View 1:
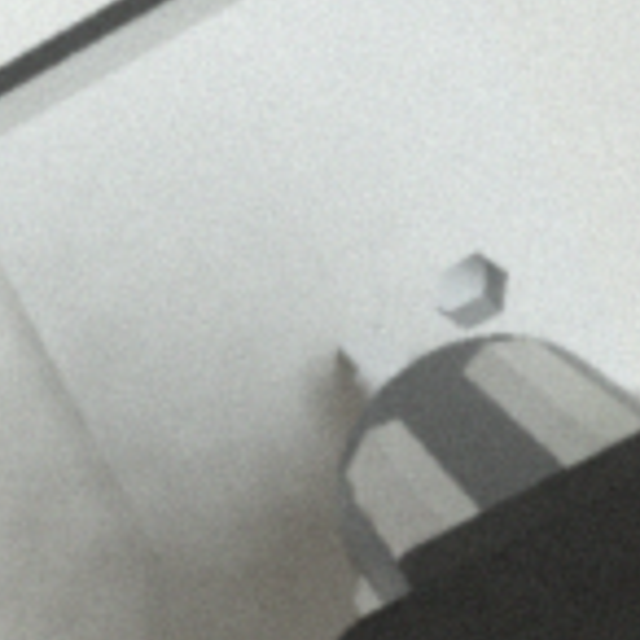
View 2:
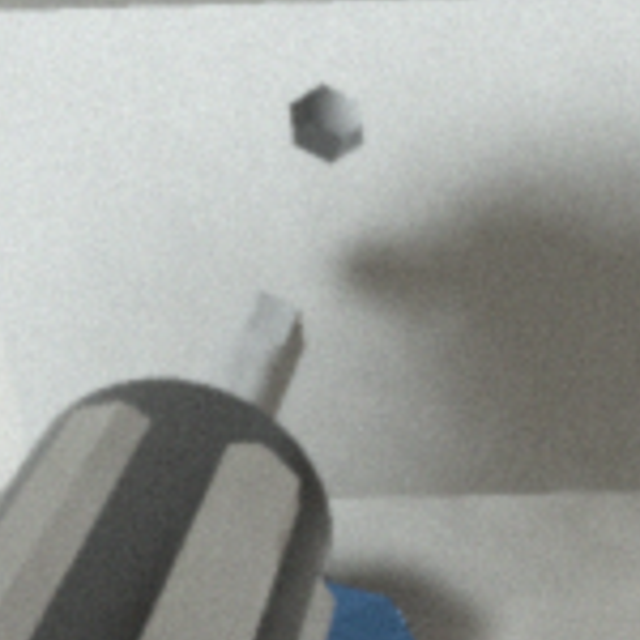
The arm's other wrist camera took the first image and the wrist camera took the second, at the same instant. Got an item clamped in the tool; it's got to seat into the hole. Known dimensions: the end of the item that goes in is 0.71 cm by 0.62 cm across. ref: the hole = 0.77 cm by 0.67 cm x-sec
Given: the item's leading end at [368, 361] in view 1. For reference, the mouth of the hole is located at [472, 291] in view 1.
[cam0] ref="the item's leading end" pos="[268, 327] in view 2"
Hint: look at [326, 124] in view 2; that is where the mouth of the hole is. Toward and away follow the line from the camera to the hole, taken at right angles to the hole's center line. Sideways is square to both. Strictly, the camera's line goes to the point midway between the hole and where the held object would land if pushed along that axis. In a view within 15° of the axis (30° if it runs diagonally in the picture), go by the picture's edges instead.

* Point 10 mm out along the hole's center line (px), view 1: [496, 314]
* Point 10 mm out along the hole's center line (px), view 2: [311, 156]
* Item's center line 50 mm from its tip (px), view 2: [142, 597]
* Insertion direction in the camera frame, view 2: [0.01, -0.51, 0.86]
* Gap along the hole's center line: 17.9 mm
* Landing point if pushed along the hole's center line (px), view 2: [298, 256]
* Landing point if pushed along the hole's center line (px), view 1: [335, 317]
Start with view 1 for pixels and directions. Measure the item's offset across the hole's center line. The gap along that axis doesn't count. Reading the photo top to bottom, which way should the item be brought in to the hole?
Toward the top
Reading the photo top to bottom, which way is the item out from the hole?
Toward the bottom
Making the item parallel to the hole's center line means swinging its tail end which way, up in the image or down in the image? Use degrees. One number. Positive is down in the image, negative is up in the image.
1
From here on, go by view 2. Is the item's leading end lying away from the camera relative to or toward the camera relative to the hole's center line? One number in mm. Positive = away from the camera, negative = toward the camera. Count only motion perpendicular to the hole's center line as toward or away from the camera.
13.2
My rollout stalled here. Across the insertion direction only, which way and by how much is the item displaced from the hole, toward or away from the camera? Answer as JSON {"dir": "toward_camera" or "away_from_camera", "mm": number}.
{"dir": "away_from_camera", "mm": 13.2}
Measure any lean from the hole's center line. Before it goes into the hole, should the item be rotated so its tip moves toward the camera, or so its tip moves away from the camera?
It should be rotated so its tip moves toward the camera.
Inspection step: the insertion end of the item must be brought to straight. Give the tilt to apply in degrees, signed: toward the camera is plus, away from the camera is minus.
2°
